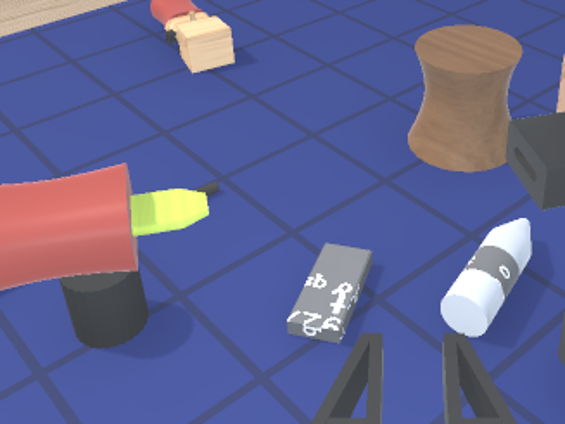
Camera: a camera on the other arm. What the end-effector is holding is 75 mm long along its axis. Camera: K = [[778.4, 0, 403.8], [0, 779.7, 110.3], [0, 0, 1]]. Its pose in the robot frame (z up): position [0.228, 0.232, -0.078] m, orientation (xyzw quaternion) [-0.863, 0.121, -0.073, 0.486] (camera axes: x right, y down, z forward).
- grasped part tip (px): (207, 203)
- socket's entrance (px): (525, 163)
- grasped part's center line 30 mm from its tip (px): (31, 231)
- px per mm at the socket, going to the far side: 1.9
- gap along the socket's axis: 63.8 mm
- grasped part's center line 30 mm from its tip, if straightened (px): (33, 232)
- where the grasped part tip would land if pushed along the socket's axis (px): (524, 151)

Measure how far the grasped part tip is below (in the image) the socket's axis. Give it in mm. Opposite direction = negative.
-2.4

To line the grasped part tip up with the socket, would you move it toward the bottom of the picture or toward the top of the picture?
down

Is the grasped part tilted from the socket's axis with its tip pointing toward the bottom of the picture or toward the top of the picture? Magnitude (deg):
down, 0.4°

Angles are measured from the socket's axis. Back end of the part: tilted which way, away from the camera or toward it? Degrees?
Toward the camera, 2.3°

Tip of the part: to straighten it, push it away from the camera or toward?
Toward

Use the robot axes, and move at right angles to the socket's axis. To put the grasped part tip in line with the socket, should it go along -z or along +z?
-z

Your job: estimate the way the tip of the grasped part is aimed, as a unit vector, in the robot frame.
[1.00, 0.03, -0.03]

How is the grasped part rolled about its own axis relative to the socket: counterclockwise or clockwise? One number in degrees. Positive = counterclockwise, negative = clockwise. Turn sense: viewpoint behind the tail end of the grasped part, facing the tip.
-1.5

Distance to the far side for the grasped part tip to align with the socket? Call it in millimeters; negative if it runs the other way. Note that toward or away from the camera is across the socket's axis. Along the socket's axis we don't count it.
0.9

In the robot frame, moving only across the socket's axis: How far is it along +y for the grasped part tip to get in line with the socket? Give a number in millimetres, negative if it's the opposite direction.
-0.7

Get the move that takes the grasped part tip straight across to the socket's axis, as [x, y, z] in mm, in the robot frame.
[0.0, -0.7, -2.5]
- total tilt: 2.4°
